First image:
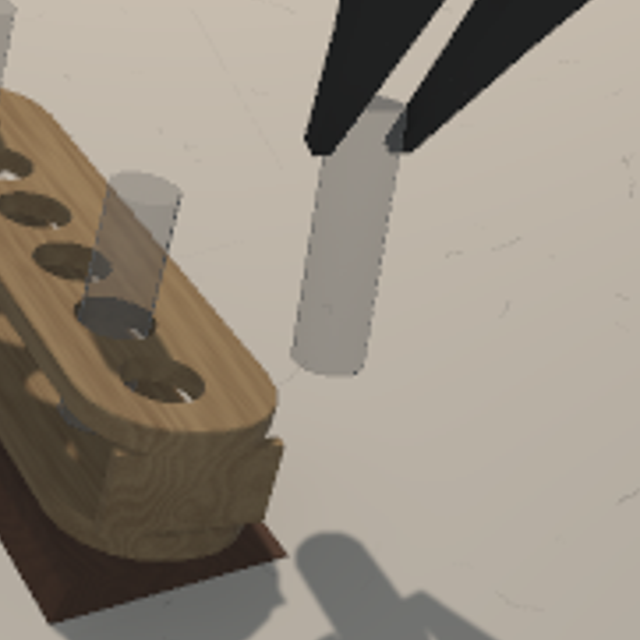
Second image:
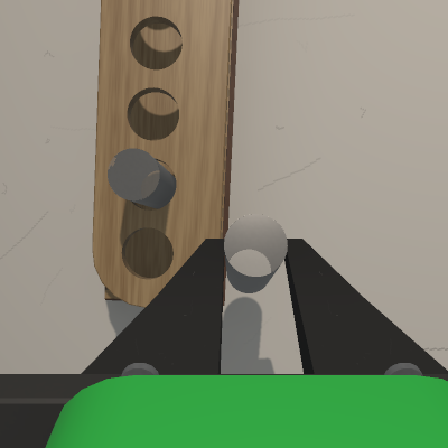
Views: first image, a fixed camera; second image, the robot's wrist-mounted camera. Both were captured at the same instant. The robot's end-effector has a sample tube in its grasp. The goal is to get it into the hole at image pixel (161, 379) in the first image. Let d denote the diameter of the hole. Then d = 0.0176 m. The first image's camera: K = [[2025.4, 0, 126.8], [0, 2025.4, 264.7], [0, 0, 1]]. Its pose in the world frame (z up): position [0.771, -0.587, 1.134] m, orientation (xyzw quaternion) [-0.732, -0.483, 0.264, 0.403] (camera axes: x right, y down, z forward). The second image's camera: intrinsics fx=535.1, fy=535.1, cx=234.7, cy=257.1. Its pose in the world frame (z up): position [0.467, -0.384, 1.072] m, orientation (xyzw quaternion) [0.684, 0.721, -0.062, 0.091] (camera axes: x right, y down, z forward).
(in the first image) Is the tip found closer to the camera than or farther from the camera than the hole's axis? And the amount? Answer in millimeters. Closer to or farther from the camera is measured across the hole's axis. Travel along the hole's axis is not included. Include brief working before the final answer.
Tip at [326, 364], hole at [161, 379]
Gap along the axis ≈ 4.3 mm
Pushed straight in, it lands at [321, 382]
Its miss has a component of 39.1 px farther from the camera
Scale that way ≈ 2.44 px/mm
Offset = 39.1 / 2.44 = 16.0 mm
Answer: farther, 16.0 mm

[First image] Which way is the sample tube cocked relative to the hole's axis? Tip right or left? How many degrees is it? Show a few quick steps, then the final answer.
Tip at [326, 364]
50 mm back along its center line: [365, 125]
If it were straight, that would be at [391, 142]
The difference has a component of 28.1 px left
At about 5.22 px/mm, that's 28.1 / 5.22 = 5.4 mm
Its tail end leans asin(5.4 / 50) = 6° that way, so its tip points right
Answer: right, 6°

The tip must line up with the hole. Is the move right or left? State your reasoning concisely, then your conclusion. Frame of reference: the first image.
Tip at [326, 364], hole at [161, 379]
Gap along the axis ≈ 4.3 mm
Pushed straight in, it lands at [321, 382]
Its miss has a component of 155.2 px right
Scale that way ≈ 5.01 px/mm
Offset = 155.2 / 5.01 = 31.0 mm
Answer: left

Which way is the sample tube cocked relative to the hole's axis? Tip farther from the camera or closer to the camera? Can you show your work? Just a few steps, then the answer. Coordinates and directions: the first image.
If it were straight, the sample tube would be seen about 62° from end-on
It's seen about 70° from end-on
Its tail end leans 70 - 62 = 8° farther from the camera, so its tip points closer to the camera
Answer: closer
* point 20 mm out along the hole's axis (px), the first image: [183, 291]
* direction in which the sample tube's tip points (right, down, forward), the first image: [-0.12, 0.95, 0.30]
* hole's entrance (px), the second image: [147, 253]
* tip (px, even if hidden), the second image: [248, 271]
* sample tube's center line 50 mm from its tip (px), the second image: [254, 248]
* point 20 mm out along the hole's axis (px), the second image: [136, 256]
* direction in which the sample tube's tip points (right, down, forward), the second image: [0.00, 0.14, 0.99]
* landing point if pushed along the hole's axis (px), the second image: [248, 270]

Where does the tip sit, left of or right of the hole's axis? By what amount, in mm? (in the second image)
right, 34.4 mm

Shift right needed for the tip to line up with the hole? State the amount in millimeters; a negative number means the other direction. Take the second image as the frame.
-34.4

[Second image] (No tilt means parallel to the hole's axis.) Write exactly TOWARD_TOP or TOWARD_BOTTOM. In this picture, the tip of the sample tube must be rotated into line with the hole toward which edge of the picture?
TOWARD_TOP
